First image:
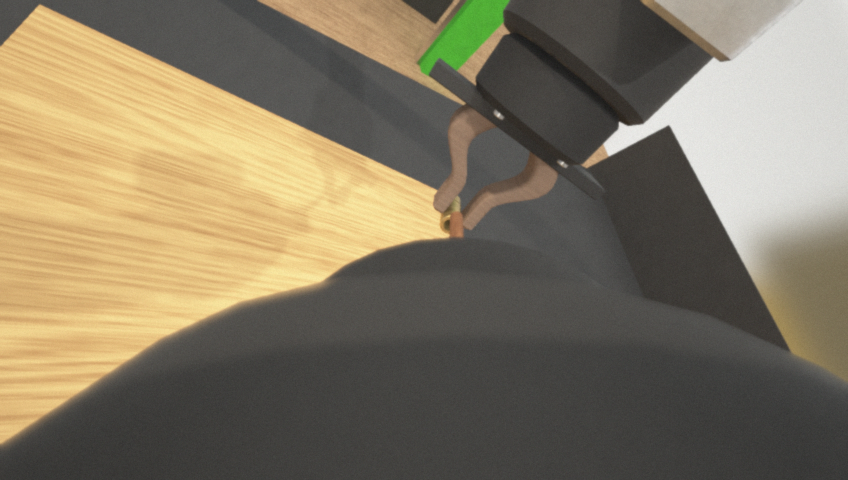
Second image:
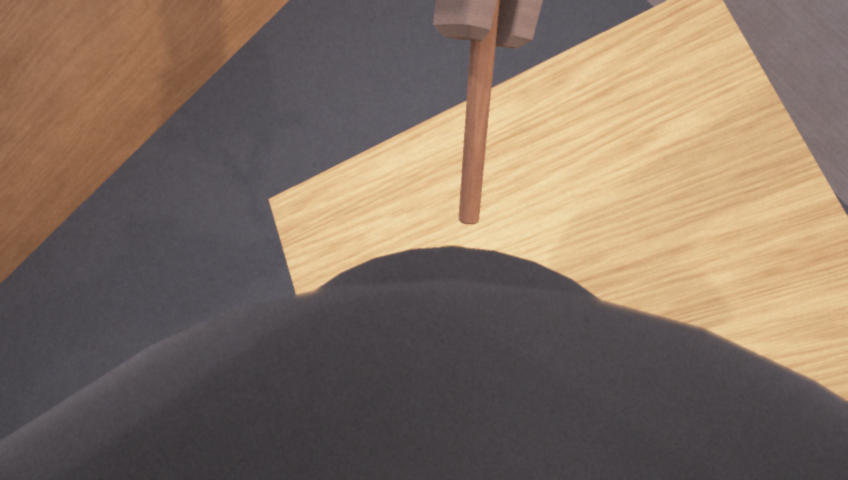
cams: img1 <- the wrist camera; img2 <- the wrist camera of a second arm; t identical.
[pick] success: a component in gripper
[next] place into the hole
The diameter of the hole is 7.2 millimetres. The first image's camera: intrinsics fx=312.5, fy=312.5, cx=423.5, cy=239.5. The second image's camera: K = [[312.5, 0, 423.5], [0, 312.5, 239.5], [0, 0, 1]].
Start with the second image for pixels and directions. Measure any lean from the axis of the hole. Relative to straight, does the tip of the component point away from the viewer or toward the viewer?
away
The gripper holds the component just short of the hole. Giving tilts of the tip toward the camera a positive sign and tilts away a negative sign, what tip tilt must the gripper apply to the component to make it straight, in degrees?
+4°
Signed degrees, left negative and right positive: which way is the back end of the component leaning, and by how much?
+3°
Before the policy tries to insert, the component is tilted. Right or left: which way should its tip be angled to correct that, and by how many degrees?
Right, 3 degrees
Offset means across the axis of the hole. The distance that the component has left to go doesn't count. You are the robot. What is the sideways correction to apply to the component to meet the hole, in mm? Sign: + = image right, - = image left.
-5 mm
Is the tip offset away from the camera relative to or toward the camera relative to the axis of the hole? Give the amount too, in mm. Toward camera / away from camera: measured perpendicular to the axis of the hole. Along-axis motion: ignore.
Toward, 11 mm
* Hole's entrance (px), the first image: (450, 225)
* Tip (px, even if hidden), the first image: (456, 216)
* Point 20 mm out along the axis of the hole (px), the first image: (449, 247)
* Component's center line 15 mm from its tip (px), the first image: (456, 231)
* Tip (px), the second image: (468, 222)
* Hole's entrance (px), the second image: (452, 249)
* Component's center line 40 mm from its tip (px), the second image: (481, 63)
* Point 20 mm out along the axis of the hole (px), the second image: (453, 188)
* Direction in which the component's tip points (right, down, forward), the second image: [-0.03, 0.94, 0.34]
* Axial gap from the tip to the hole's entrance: 12 mm
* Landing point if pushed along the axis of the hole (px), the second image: (467, 261)
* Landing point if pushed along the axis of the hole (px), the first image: (456, 205)
